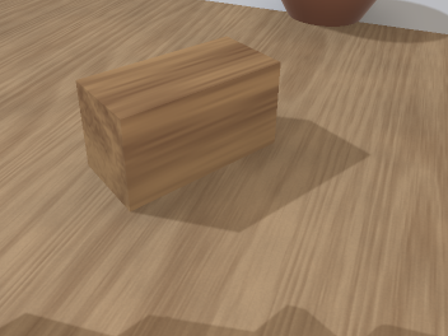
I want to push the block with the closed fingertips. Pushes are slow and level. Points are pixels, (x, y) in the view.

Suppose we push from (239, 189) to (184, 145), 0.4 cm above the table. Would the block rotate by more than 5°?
No
